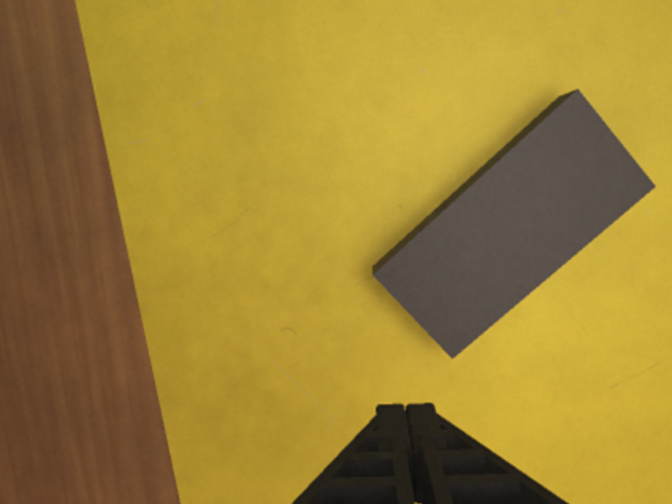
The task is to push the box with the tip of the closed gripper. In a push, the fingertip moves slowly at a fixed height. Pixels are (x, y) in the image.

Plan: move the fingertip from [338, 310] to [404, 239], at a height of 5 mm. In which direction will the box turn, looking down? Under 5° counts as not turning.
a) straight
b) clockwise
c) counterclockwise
b
